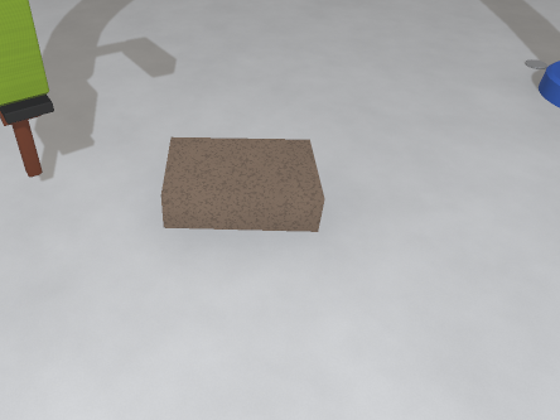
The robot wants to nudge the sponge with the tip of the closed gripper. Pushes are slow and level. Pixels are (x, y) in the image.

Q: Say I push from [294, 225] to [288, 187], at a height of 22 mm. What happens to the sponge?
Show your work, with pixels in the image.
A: In the image, it goes mostly up.
The center of mass is at [240, 181]. Projected to the push's height, it's at [240, 171].
The push's line passes right of the center of mass.
Pushing up, right of the center of mass, turns it counterclockwise.
Answer: It slides, and turns counterclockwise by about 15° (seen from above).
